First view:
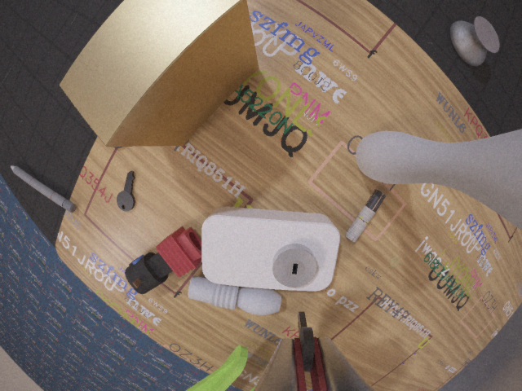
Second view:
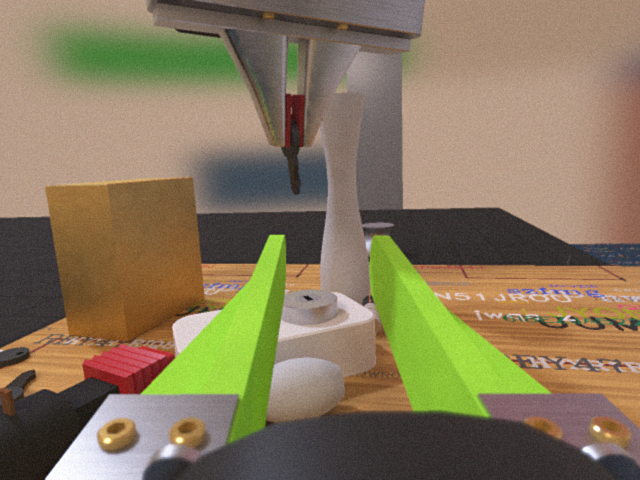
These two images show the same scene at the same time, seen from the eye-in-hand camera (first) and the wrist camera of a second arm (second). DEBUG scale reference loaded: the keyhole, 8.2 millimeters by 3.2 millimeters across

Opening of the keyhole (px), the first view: [295, 268]
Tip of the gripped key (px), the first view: [300, 315]
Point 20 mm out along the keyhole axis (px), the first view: [297, 284]
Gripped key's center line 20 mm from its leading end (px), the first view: [303, 338]
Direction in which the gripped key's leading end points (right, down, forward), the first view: [0.08, -0.05, 1.00]
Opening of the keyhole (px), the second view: [308, 298]
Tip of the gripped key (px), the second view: [297, 194]
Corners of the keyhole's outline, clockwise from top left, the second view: [302, 296], [308, 295], [313, 299], [308, 300]
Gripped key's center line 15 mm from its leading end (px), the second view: [293, 163]
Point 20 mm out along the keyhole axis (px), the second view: [306, 260]
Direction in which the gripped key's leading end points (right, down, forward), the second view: [0.14, 0.99, 0.07]
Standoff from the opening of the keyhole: 53.3 mm
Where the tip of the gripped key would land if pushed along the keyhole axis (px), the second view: [302, 297]
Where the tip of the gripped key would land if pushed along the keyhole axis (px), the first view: [292, 265]
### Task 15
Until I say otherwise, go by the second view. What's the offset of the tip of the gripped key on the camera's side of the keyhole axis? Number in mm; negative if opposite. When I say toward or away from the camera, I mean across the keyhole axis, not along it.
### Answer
-1.8
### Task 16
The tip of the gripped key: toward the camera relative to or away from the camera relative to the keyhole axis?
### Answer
Away
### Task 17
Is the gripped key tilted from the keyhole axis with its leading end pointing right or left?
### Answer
Right
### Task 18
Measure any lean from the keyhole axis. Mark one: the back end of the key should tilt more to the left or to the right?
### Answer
right
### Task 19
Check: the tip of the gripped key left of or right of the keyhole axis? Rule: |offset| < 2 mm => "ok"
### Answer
Left
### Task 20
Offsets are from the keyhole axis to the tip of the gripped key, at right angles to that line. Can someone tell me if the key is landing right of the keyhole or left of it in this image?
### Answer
It's landing left of it.
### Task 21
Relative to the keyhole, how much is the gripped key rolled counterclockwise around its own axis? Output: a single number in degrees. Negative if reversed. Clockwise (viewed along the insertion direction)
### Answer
+2
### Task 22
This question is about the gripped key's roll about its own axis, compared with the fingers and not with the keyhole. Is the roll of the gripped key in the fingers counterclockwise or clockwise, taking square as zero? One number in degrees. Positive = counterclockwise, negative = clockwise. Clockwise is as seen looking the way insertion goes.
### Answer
-1
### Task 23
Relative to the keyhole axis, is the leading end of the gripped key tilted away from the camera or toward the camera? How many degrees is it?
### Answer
7 deg toward
